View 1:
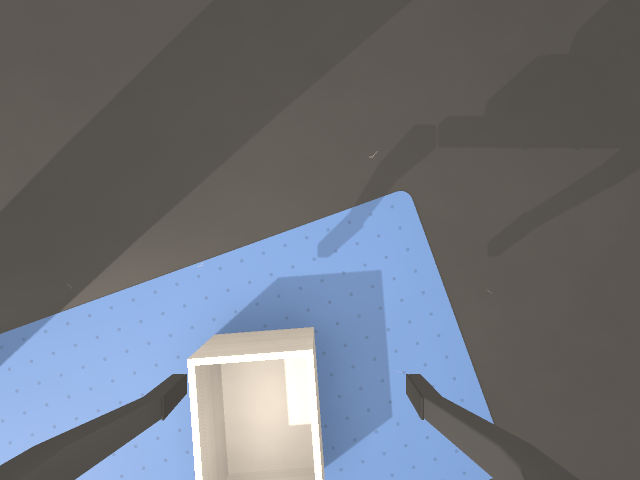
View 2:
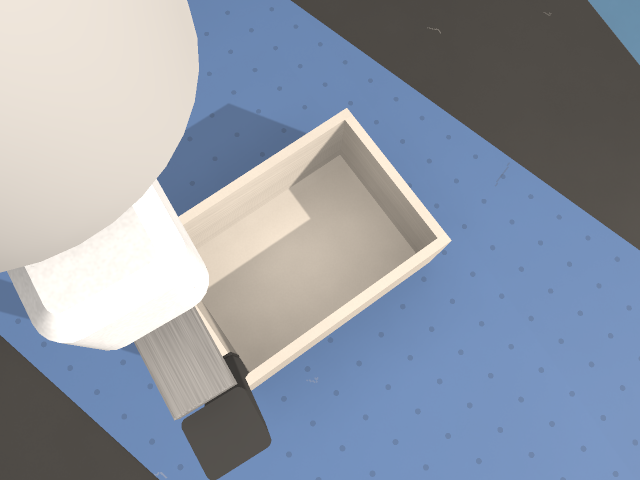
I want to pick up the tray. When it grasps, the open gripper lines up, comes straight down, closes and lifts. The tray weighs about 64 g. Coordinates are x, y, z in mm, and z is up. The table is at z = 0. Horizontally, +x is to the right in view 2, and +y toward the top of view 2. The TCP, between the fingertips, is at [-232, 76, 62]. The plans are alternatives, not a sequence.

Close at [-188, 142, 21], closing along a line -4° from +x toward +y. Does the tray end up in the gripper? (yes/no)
no

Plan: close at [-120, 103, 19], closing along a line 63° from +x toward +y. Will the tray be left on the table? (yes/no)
yes

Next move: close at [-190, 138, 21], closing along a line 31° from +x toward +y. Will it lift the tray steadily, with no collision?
No

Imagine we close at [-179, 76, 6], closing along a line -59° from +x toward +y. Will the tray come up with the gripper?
Yes.

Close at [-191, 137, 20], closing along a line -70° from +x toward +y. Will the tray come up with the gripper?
Yes

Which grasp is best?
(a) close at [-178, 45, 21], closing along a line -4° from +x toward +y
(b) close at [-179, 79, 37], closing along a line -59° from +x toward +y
(b)

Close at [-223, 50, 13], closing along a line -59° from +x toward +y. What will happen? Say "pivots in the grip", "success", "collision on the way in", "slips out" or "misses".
success

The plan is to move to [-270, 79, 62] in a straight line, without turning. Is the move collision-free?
Yes

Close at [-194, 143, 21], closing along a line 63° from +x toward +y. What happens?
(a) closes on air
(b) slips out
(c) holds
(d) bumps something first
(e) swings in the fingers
d

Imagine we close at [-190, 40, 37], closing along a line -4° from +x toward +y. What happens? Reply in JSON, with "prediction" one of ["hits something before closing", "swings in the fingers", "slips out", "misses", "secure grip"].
{"prediction": "slips out"}
